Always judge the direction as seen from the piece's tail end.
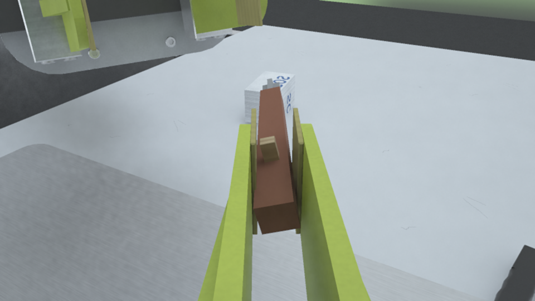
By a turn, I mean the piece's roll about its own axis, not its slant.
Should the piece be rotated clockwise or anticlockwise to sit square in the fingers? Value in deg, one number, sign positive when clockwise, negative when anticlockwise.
13
